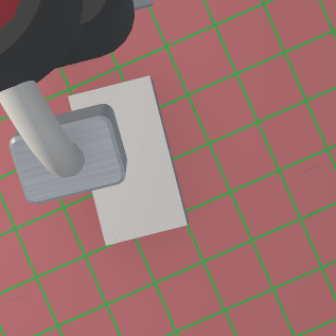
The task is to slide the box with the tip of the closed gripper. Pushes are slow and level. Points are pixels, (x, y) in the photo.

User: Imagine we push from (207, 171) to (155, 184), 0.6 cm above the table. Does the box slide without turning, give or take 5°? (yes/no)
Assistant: no
